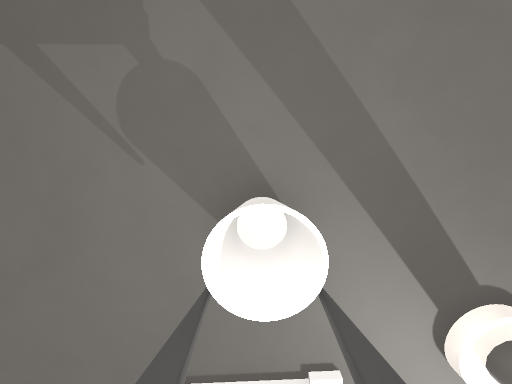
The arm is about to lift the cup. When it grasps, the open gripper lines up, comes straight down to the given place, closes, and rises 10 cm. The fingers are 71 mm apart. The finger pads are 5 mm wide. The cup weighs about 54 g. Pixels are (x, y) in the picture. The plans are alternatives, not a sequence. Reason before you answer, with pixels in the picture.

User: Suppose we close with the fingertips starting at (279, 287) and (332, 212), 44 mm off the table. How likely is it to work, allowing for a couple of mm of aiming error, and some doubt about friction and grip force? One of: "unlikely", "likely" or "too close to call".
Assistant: Way in: a finger hits the cup at (281, 316).
Answer: unlikely

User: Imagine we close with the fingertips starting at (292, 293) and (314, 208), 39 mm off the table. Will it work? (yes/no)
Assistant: Way in: clear.
The fingers overlap it by 36 mm from their tips.
They only catch its edge, so the first finger pushes it aside.
Answer: no
